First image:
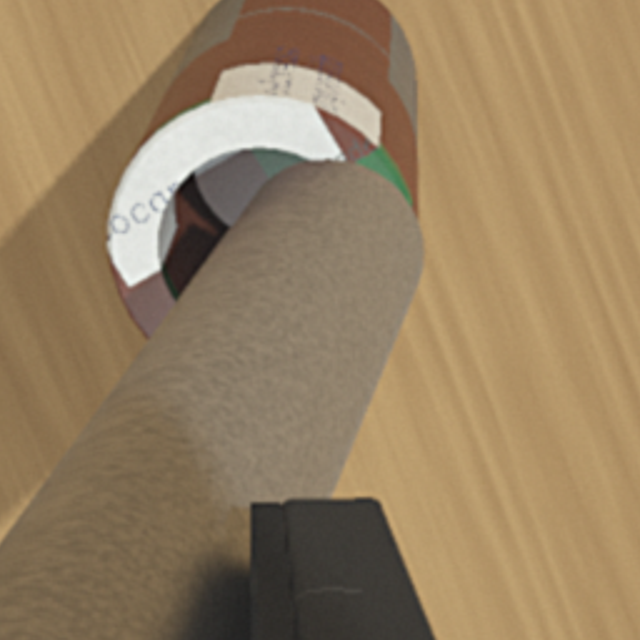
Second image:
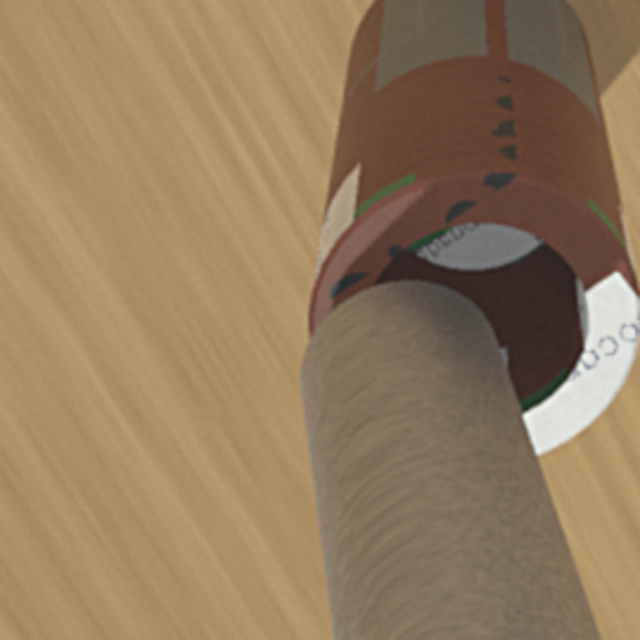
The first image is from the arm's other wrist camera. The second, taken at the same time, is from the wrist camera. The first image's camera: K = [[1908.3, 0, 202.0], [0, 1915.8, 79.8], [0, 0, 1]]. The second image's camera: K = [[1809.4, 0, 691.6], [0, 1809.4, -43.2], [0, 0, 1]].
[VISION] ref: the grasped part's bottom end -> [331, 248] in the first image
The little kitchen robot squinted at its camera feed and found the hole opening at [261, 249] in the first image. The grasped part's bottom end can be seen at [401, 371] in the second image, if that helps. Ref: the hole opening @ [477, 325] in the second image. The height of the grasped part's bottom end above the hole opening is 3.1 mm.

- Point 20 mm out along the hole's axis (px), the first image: [238, 351]
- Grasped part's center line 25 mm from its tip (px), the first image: [254, 386]
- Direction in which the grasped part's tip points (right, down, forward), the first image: [0.25, -0.25, 0.94]
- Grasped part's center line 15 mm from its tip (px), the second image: [430, 492]
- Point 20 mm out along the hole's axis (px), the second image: [481, 491]
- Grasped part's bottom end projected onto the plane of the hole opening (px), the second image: [402, 348]
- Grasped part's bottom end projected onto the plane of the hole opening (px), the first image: [333, 234]

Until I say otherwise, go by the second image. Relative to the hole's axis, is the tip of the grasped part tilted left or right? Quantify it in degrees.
8° left

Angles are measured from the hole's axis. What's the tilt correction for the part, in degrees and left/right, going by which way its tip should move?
8° right

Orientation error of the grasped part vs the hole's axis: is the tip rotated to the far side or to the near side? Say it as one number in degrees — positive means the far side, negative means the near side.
1

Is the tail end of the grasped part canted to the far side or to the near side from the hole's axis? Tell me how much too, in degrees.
1° to the near side

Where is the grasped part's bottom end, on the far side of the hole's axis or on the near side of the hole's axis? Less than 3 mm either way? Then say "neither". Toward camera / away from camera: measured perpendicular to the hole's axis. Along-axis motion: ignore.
neither

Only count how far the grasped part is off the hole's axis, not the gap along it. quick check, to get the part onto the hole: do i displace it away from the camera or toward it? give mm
toward the camera, 1.7 mm

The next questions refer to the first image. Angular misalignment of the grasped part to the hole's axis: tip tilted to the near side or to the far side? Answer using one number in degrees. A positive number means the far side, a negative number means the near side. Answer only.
-2
